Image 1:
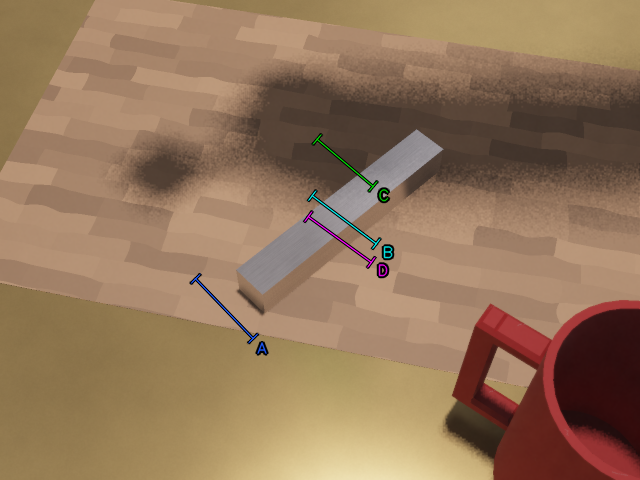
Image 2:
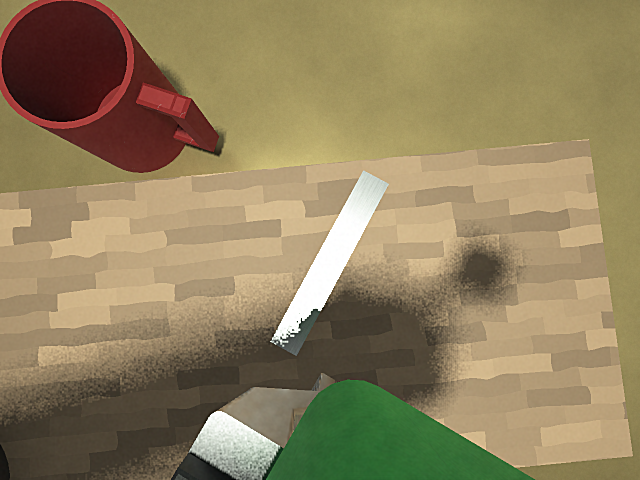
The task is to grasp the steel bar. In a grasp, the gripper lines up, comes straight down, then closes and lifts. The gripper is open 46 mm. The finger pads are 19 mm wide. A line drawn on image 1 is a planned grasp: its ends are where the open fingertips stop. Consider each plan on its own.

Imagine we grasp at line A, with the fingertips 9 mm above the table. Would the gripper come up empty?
Yes

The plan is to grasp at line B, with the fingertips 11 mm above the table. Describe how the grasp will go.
It's held firmly, and lifts cleanly.

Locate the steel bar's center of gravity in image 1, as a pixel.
(344, 217)
